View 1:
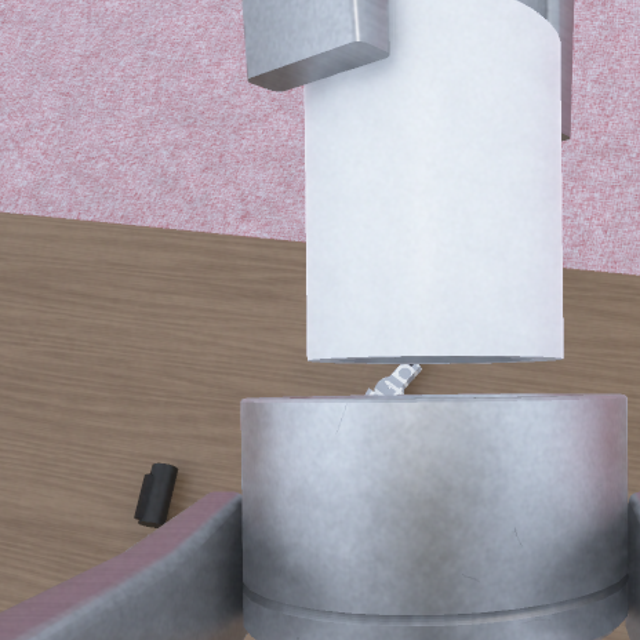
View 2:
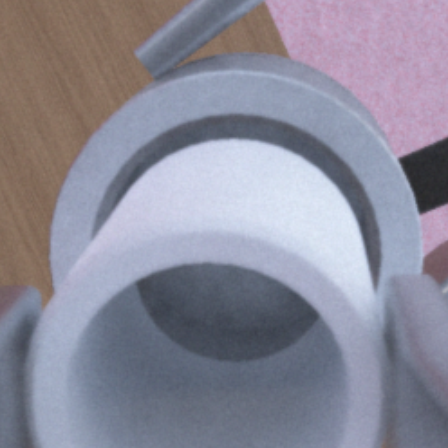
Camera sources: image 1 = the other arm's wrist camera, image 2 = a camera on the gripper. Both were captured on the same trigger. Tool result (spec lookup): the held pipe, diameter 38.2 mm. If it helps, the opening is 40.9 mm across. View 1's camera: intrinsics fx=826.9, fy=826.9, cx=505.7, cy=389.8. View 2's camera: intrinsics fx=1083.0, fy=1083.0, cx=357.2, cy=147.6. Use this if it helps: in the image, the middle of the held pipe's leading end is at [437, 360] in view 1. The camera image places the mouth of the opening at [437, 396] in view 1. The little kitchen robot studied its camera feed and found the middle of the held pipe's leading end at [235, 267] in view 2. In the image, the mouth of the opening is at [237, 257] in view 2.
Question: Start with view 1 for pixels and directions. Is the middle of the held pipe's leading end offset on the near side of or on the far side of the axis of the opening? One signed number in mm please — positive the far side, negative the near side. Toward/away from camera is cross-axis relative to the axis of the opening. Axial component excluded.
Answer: 0.0
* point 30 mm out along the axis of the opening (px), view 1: [435, 197]
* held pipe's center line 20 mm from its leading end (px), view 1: [435, 228]
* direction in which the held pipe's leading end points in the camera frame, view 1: [0.01, 1.00, 0.01]
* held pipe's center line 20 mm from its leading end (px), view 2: [226, 311]
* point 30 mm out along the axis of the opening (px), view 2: [223, 323]
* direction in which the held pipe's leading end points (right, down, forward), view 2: [-0.05, -0.17, 0.98]
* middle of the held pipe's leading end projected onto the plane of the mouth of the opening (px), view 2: [237, 257]
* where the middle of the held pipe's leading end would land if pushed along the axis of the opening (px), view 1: [437, 396]
